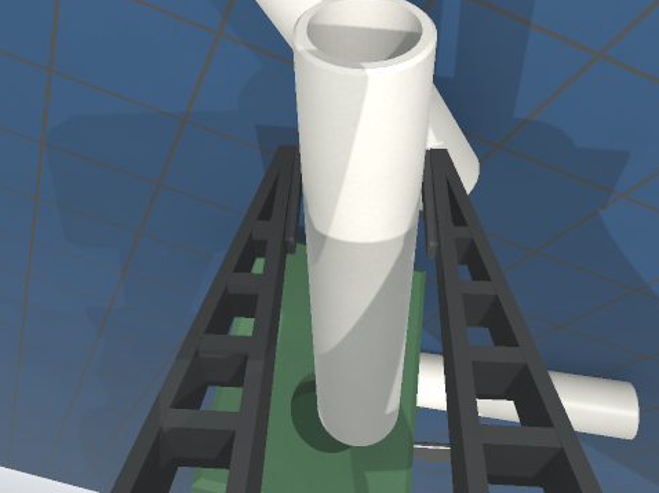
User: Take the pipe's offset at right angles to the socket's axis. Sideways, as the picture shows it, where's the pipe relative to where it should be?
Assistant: Too far right
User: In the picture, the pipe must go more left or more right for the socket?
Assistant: More left
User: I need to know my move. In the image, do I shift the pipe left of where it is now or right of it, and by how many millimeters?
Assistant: Left of it, 6 mm
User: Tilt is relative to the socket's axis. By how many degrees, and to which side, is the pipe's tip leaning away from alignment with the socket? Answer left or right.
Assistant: 10.7 degrees, right
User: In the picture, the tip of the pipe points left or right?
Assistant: right
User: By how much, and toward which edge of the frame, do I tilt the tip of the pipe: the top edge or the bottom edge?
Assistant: 10.4° toward the top edge
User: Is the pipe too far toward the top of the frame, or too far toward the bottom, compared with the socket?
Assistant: Too far toward the bottom
